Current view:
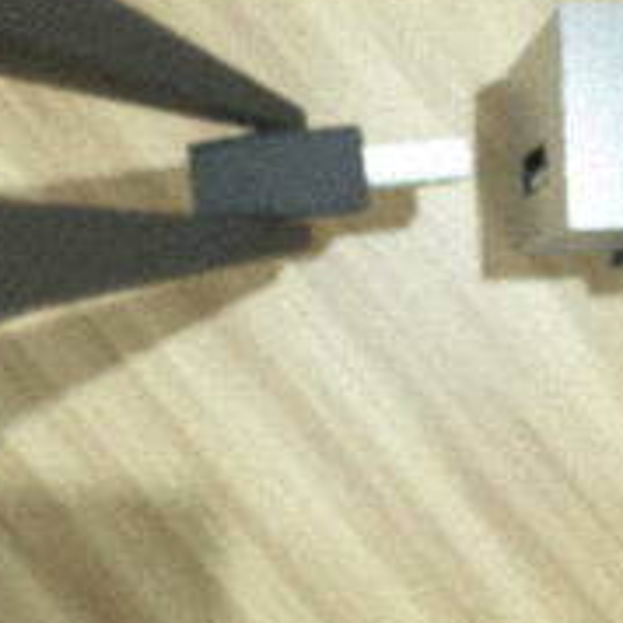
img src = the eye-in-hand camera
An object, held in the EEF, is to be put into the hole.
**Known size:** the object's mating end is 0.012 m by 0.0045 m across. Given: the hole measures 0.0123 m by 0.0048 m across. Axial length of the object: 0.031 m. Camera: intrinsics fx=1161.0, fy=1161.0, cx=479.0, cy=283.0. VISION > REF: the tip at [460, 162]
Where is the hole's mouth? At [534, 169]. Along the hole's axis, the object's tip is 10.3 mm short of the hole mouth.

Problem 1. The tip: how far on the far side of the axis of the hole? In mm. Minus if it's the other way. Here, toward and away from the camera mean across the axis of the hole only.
-5.0
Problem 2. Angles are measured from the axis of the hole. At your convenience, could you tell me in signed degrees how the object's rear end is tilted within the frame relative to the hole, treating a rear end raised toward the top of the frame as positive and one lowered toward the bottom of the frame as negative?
-4°
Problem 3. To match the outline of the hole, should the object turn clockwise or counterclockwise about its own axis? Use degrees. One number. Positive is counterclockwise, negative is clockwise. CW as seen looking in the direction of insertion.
+5
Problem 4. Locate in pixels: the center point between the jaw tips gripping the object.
[296, 180]
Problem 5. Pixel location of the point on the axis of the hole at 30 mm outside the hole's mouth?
[294, 172]
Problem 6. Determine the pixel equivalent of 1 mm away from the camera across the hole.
1.8
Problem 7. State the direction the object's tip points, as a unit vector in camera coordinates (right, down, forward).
[0.98, -0.11, 0.17]
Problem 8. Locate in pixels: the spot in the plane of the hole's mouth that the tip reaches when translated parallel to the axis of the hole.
[544, 161]
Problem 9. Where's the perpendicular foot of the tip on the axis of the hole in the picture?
[454, 170]
